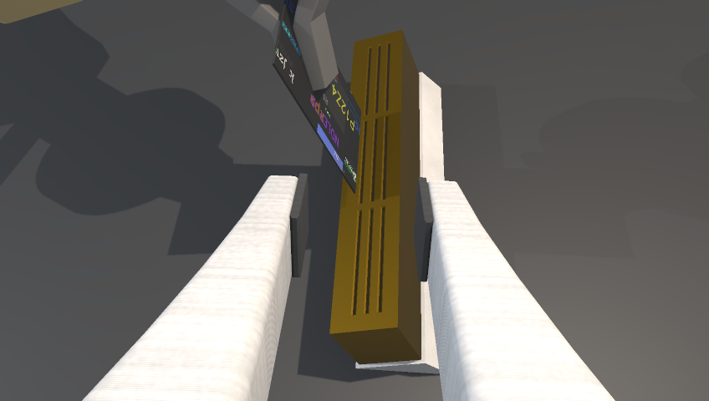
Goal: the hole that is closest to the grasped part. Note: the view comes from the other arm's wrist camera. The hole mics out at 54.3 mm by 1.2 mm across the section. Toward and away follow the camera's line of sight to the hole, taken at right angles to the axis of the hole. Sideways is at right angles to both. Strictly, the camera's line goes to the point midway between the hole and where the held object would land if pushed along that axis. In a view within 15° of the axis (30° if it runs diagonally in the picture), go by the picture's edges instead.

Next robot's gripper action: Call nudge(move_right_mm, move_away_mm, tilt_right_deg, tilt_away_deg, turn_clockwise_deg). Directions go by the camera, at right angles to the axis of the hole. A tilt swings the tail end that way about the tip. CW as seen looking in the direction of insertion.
nudge(0.0, 0.0, 1, 0, 0)
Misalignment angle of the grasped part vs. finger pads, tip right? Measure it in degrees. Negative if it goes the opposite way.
1
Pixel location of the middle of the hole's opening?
[363, 159]
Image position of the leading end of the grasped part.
[357, 150]
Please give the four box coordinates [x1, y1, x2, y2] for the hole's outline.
[359, 121, 366, 201]
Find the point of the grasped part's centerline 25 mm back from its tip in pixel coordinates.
[339, 117]
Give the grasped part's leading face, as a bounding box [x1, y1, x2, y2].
[354, 113, 361, 191]
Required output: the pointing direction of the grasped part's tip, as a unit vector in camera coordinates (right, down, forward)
[0.36, 0.56, 0.75]
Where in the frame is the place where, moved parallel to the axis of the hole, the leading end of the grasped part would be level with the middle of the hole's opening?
[363, 159]
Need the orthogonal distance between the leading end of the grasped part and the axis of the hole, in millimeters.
0 mm
